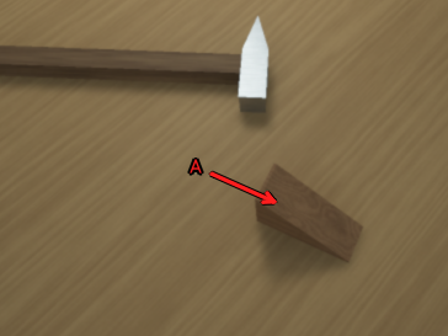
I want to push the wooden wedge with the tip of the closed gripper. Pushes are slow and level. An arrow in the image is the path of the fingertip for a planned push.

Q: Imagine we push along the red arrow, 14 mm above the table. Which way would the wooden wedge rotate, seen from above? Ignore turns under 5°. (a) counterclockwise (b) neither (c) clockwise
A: b
